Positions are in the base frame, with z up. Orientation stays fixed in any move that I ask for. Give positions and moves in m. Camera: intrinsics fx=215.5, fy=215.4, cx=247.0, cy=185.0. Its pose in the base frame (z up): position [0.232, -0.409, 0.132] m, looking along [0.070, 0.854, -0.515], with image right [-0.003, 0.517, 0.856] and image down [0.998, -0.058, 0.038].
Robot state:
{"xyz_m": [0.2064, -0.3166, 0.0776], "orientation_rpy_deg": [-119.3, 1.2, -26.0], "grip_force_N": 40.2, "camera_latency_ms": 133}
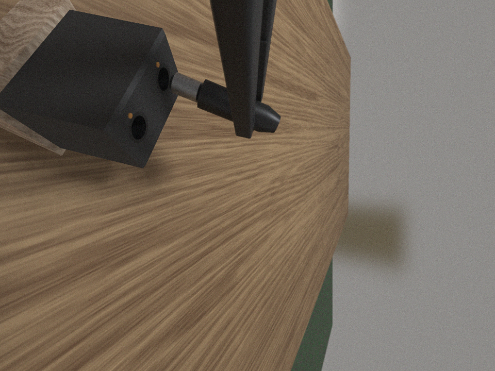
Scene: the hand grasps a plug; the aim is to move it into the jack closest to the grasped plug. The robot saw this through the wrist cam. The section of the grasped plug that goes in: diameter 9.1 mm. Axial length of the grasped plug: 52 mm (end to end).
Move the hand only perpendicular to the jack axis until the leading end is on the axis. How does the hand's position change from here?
[-0.0001, -0.0002, 0.0001]
